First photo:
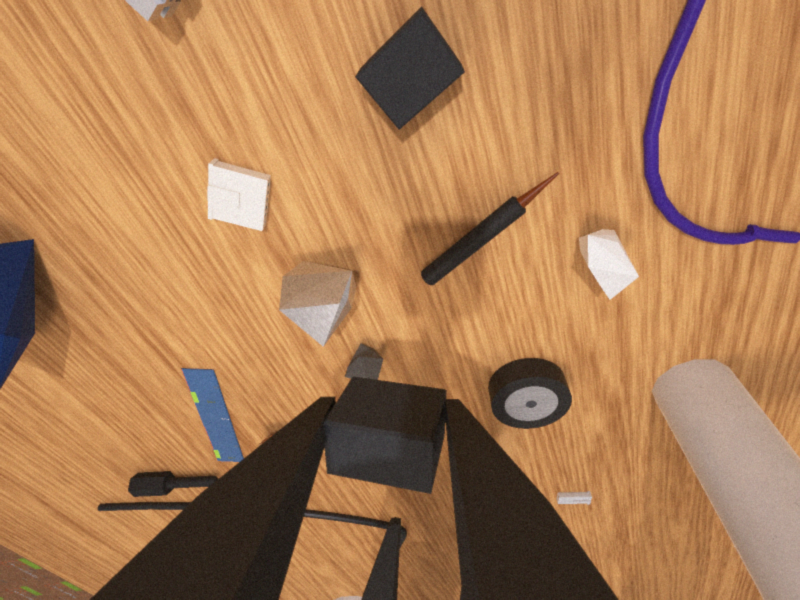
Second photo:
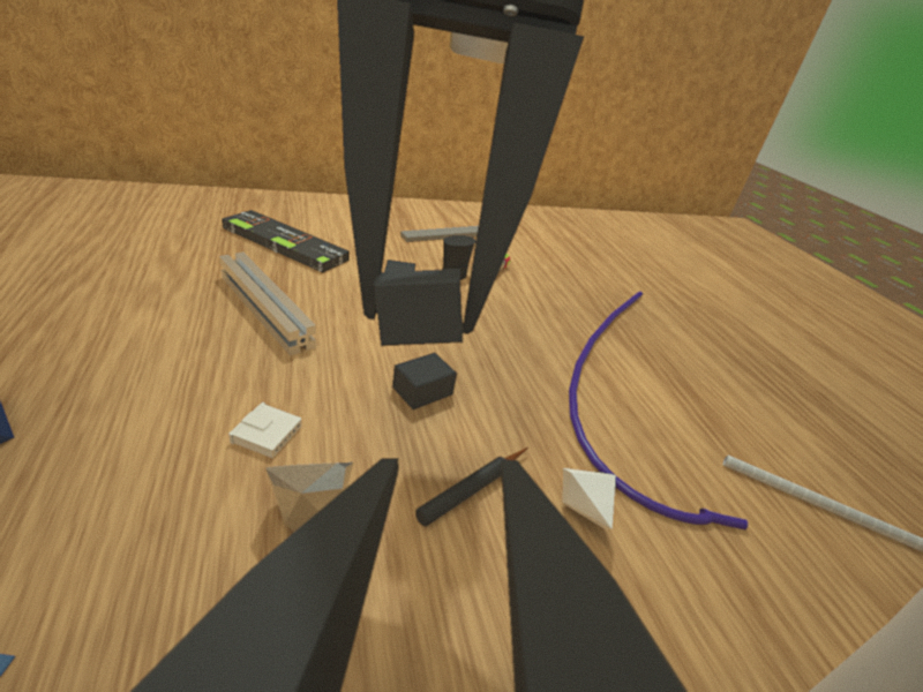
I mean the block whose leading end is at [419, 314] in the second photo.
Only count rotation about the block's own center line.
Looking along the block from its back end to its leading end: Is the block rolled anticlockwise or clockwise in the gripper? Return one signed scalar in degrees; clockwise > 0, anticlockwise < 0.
12
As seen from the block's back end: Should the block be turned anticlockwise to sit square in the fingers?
yes
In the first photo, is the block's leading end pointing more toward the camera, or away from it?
away
